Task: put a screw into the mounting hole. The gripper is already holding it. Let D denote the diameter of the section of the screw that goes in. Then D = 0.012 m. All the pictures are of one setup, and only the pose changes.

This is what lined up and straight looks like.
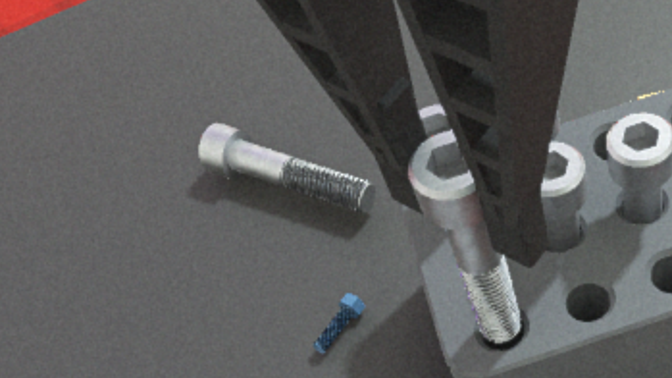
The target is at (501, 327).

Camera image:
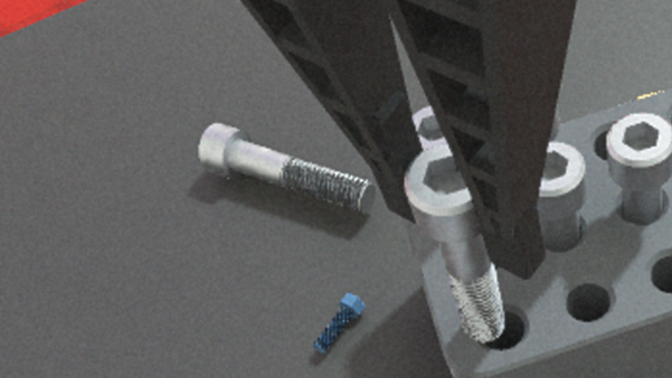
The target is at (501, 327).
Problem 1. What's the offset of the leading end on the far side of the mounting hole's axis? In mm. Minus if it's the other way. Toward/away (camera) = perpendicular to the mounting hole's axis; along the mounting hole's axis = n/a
+2.4

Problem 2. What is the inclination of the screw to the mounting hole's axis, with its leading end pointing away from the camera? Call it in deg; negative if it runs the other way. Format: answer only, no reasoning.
+4

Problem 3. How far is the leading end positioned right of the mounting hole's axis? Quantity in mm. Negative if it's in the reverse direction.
-4.3

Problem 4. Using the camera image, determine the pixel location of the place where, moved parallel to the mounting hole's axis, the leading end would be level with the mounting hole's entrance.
(484, 325)

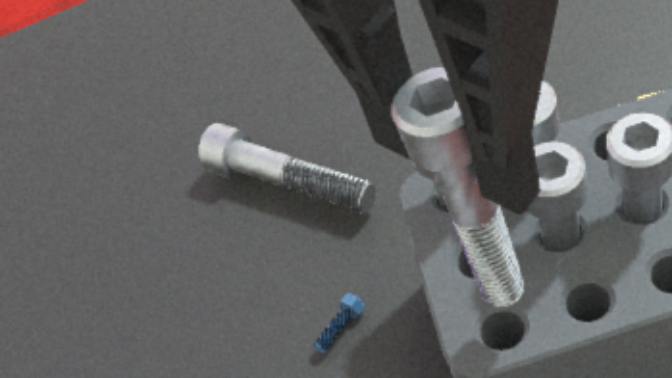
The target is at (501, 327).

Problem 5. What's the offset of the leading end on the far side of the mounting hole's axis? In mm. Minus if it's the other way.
+2.2

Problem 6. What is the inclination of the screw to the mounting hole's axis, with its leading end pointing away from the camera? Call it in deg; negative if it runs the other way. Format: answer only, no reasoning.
-2

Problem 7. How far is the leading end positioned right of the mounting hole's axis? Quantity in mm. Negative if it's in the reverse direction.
+3.4

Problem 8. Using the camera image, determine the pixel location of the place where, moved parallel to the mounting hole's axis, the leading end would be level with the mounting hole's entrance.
(511, 318)

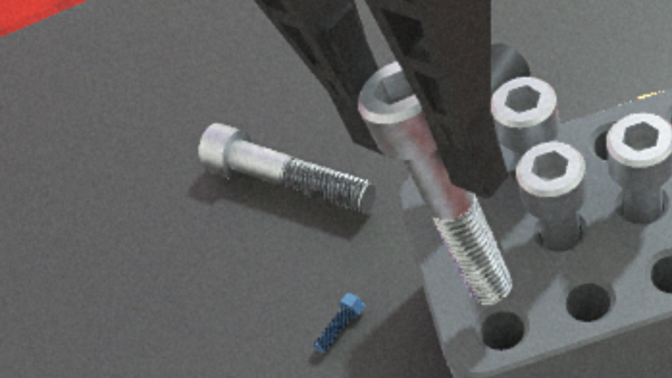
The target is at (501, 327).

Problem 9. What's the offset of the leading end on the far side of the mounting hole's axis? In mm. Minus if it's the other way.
+5.1

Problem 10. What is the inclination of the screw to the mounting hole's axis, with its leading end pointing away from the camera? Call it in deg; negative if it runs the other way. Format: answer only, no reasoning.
-7

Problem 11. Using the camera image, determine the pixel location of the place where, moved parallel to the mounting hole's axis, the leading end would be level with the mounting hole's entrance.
(499, 312)

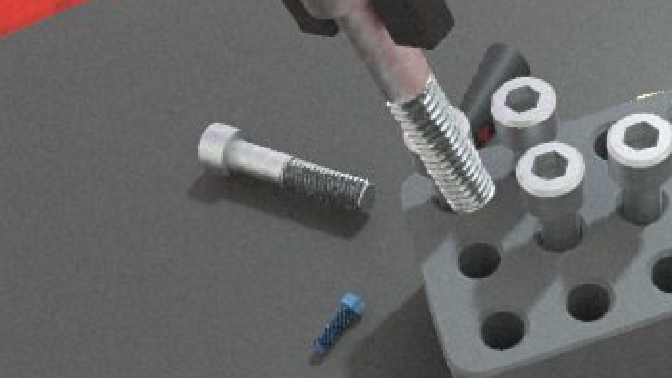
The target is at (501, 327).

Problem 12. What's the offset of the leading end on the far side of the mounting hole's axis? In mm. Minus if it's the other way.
+11.2

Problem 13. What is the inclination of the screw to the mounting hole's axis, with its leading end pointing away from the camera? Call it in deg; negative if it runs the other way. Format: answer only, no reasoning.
-12

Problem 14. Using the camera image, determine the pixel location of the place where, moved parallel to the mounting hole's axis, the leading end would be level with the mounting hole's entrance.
(501, 293)

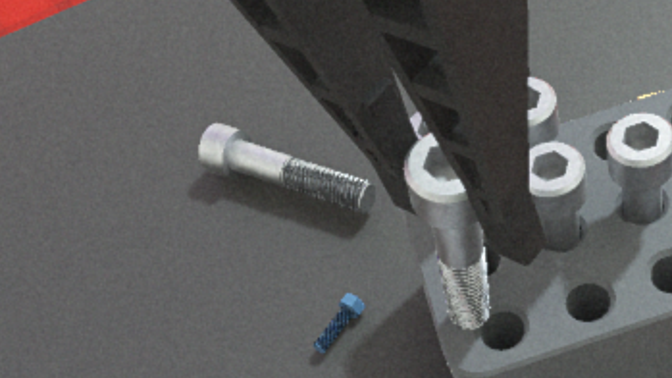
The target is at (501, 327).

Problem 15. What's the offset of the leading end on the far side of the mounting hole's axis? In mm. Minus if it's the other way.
+7.1

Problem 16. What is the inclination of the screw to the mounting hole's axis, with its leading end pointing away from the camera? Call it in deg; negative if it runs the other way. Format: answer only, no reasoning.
+6

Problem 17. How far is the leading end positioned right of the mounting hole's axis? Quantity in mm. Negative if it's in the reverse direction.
-7.2

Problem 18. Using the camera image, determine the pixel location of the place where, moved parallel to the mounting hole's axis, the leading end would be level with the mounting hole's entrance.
(470, 315)

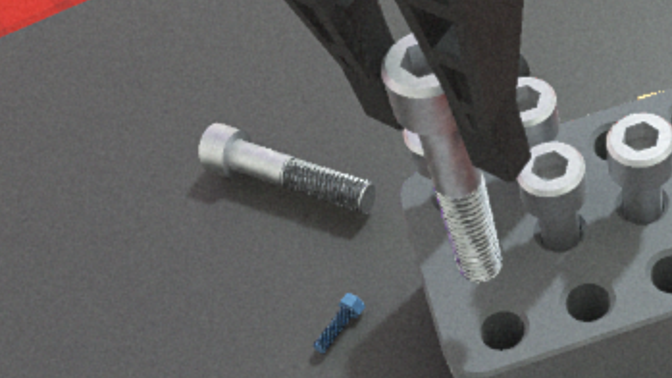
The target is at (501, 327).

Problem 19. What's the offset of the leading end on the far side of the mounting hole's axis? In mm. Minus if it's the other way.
+8.0

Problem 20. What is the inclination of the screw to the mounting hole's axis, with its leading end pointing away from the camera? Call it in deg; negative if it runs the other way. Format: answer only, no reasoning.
-1

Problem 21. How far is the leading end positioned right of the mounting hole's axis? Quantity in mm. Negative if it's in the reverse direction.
-0.4

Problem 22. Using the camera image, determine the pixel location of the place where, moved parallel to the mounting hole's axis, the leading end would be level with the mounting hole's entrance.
(493, 305)

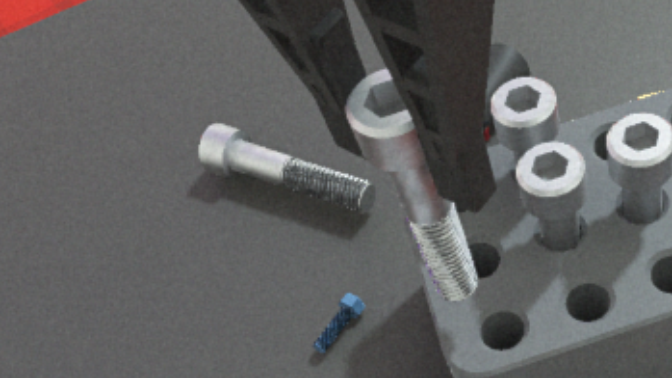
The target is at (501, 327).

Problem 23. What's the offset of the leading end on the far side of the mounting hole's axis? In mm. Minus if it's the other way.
+9.1

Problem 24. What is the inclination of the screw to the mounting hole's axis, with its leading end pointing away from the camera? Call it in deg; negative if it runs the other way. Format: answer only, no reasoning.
0

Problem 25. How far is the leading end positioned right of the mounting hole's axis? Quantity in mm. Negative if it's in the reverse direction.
-7.8

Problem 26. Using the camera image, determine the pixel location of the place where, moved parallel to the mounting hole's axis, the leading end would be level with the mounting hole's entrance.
(467, 310)
